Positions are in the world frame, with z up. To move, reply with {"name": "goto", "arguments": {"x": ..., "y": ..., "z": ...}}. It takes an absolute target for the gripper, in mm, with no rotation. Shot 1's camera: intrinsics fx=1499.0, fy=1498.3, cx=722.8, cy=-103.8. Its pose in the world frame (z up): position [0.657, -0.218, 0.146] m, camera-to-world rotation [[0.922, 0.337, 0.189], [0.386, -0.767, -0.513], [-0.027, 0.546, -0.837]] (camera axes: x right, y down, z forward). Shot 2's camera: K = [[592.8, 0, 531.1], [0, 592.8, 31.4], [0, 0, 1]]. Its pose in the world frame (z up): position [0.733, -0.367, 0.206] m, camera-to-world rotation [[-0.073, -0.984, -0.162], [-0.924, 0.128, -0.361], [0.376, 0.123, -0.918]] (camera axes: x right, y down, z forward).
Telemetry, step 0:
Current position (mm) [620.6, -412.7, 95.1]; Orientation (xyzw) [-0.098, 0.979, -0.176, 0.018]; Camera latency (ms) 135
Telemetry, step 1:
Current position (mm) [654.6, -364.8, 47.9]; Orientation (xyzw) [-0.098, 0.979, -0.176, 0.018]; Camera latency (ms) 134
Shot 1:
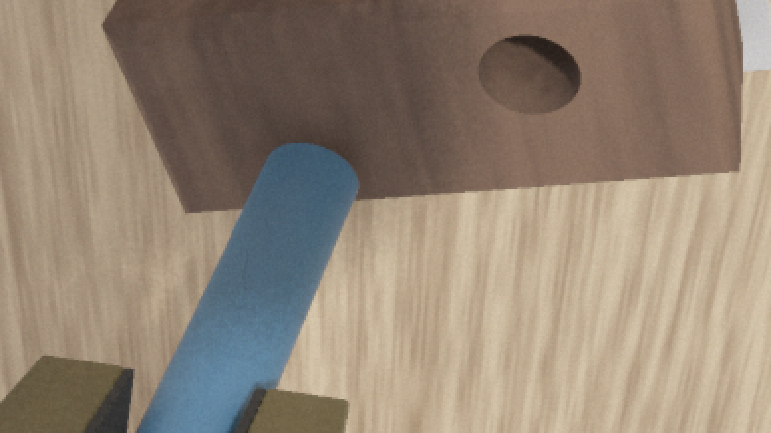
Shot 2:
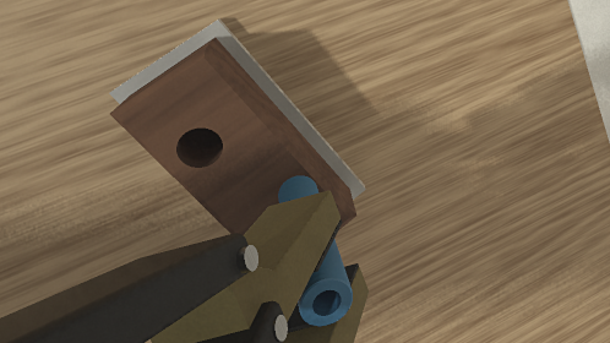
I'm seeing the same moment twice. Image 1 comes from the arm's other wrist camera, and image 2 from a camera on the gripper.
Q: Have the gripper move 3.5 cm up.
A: {"name": "goto", "arguments": {"x": 654.6, "y": -364.8, "z": 82.9}}
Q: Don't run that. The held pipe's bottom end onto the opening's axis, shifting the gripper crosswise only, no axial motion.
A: {"name": "goto", "arguments": {"x": 674.5, "y": -339.7, "z": 47.9}}
